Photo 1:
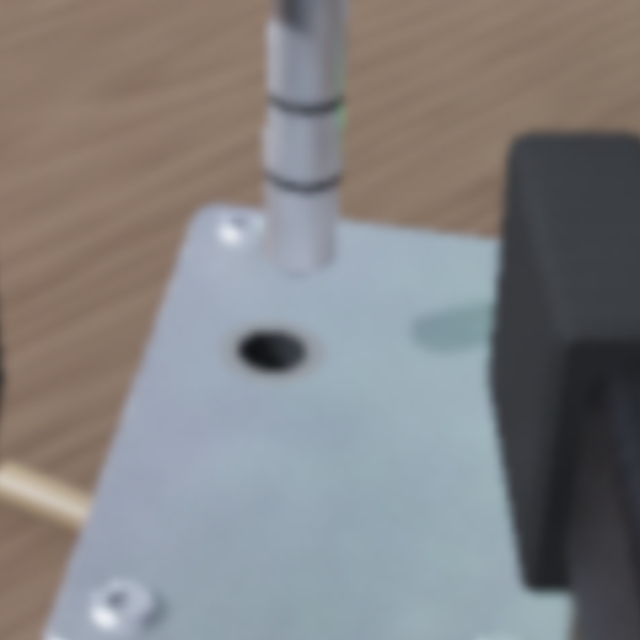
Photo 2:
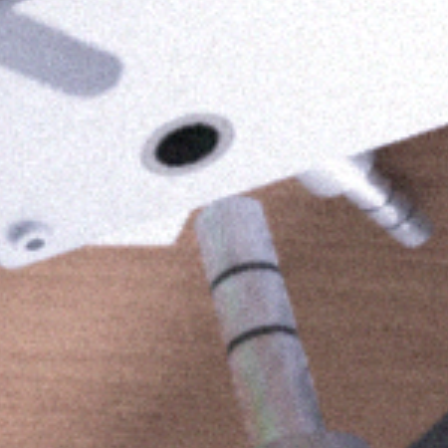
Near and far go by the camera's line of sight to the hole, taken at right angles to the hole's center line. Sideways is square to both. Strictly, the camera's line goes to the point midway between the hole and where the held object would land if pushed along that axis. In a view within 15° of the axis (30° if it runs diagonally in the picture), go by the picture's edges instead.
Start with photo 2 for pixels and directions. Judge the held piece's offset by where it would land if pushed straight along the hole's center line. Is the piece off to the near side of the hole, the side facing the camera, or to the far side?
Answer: near

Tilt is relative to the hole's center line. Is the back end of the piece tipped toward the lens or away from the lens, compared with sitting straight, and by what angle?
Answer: Away from the lens, 2°

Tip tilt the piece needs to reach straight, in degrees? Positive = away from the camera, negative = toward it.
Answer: +2°

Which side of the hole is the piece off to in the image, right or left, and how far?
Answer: Right, 1.7 mm
